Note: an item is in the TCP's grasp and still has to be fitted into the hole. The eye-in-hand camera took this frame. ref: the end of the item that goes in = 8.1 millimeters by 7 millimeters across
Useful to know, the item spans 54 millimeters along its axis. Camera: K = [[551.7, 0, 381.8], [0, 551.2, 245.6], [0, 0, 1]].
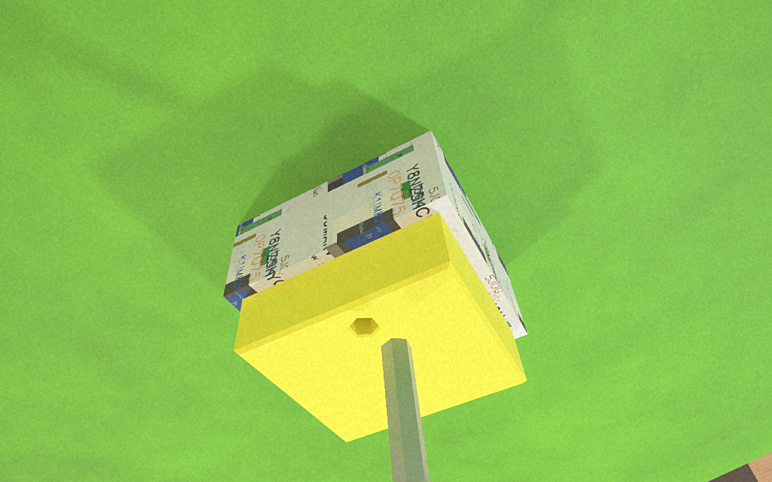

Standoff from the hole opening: 10 mm

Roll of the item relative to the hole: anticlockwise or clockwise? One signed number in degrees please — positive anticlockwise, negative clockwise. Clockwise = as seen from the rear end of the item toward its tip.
-8
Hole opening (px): [364, 327]
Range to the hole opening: 15.5 cm

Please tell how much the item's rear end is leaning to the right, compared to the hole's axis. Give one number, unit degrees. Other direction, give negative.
1

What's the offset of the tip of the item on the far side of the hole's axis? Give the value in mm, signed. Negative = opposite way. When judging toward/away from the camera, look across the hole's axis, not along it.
-5

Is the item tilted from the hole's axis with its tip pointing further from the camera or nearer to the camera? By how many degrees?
Nearer, 2 degrees
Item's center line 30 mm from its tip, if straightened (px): [407, 455]
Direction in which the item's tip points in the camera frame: [-0.07, -0.69, 0.72]
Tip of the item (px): [395, 345]
